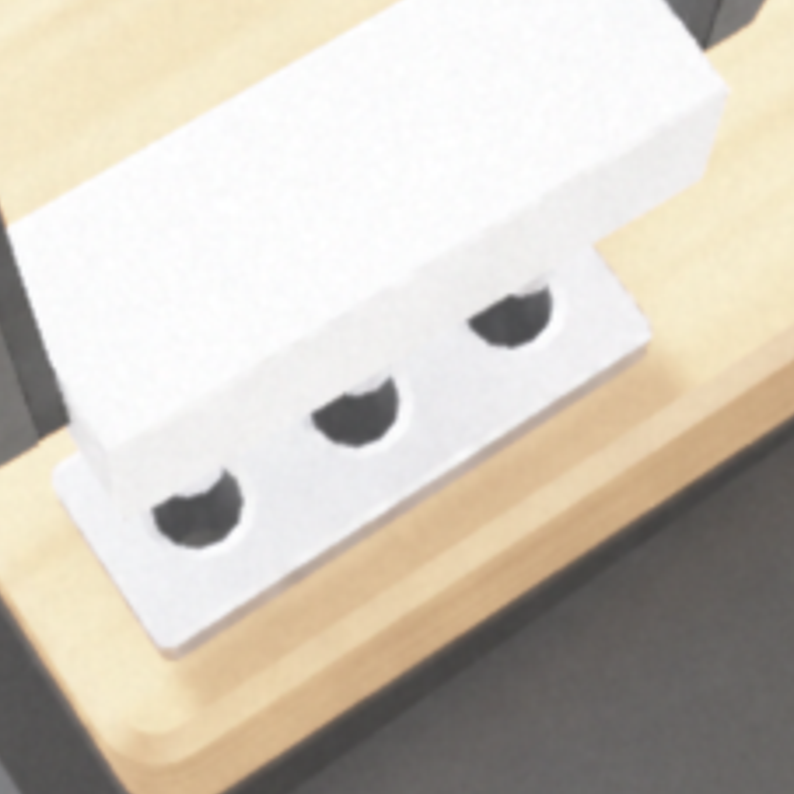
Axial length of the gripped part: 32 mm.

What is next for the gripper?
It's lined up and straight, so guide it straight in.
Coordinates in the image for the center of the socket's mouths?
[354, 400]
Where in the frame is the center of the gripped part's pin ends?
[354, 357]
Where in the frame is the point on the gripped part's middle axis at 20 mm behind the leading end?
[354, 247]
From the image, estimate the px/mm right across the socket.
15.6
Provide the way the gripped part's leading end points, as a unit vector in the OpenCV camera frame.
[0.00, 0.30, 0.95]
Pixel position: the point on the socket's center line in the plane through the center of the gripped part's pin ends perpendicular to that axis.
[354, 358]
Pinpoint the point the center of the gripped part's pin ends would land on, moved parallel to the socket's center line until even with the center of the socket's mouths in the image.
[354, 399]
